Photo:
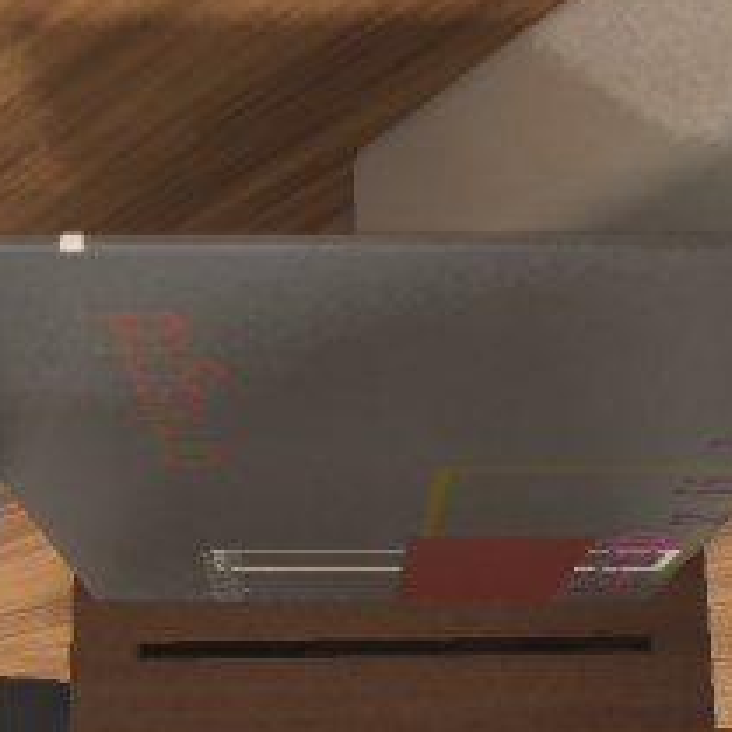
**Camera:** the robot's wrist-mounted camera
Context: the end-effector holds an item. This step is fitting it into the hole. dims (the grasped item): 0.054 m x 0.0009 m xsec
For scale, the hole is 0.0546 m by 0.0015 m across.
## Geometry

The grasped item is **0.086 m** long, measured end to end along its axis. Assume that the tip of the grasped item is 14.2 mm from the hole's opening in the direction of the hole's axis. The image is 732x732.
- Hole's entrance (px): [393, 645]
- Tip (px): [370, 597]
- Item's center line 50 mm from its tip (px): [387, 457]
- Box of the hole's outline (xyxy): [146, 635, 641, 655]
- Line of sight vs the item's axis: 11°
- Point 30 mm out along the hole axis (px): [405, 598]
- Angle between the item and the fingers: 55°
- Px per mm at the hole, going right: 9.4
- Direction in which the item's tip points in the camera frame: [0.00, 0.24, 0.97]
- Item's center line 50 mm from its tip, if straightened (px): [386, 471]
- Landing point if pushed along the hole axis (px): [367, 619]

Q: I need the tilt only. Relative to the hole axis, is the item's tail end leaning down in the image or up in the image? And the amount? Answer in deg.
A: Up, 1°

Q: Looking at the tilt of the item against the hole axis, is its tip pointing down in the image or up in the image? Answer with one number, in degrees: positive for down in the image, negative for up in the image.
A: 1

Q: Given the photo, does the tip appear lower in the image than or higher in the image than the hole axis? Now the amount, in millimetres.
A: Higher, 3 mm

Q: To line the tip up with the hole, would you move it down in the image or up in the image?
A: Down
